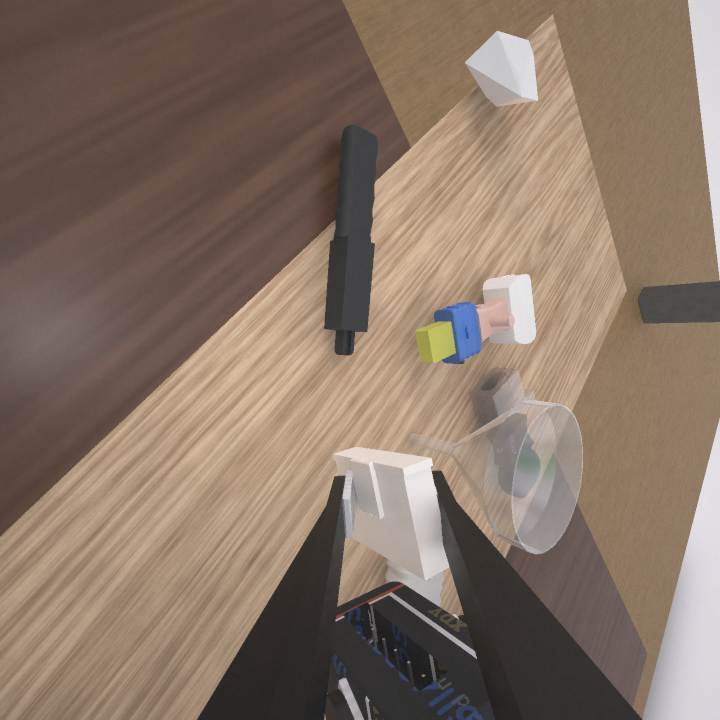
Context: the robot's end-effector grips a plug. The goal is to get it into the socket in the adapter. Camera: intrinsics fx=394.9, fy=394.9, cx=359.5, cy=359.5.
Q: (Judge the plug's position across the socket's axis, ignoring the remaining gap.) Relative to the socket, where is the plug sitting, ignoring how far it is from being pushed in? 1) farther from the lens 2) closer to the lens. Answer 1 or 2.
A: 1
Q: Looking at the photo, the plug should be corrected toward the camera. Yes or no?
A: Yes
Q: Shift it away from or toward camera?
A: Toward
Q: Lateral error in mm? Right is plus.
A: 5.7 mm
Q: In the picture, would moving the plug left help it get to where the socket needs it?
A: Yes
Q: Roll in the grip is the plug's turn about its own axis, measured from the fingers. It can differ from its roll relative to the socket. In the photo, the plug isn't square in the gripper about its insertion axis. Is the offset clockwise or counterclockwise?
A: Counterclockwise
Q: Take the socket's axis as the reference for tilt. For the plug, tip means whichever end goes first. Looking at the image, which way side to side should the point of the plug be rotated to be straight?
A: Left
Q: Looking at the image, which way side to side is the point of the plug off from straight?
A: Right
